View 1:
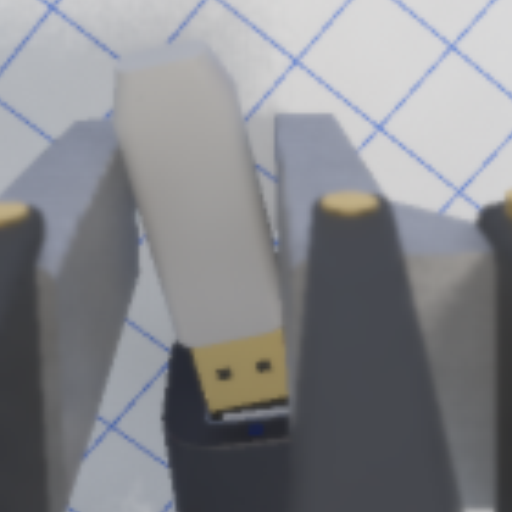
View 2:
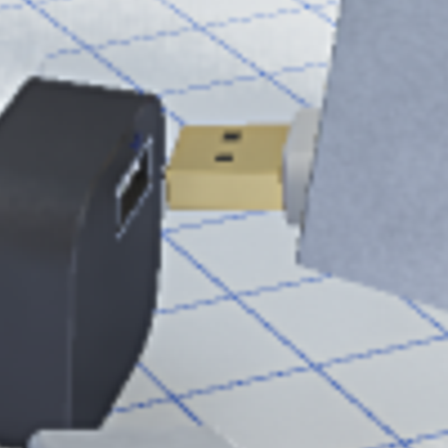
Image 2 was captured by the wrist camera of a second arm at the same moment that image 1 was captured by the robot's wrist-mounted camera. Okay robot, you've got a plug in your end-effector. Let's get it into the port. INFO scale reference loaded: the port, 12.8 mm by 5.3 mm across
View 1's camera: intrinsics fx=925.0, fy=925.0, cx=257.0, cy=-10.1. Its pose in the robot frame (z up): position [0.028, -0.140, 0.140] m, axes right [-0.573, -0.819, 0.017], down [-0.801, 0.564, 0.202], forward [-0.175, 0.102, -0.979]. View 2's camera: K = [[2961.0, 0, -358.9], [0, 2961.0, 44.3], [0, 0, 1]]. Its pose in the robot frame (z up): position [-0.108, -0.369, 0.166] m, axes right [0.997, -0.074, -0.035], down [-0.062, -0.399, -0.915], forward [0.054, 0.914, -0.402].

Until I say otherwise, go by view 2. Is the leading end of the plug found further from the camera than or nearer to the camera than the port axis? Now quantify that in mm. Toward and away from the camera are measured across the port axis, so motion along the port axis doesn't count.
nearer, 1.5 mm
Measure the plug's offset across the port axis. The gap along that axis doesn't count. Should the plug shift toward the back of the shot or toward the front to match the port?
Toward the back
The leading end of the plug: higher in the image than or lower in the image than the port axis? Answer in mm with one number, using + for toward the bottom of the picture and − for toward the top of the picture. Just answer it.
-2.8
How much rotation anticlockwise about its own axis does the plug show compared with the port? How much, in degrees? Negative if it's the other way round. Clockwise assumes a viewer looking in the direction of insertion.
0.0
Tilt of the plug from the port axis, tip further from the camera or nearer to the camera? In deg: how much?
nearer, 2.0°
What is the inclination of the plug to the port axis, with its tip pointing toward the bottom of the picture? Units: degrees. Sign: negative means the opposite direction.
8.5
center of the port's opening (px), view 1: [255, 404]
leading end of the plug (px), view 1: [252, 392]
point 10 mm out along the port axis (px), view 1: [247, 340]
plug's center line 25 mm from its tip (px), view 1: [210, 236]
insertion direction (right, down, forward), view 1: [0.12, 0.97, 0.20]
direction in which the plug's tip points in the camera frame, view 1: [0.21, 0.93, 0.31]
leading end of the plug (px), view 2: [174, 166]
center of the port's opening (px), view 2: [134, 187]
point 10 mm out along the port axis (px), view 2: [228, 202]
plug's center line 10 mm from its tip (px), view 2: [271, 167]
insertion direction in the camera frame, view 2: [-0.91, -0.13, 0.38]
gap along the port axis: 4.2 mm
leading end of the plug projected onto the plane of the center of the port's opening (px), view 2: [134, 160]
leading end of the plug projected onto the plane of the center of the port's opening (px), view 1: [256, 419]
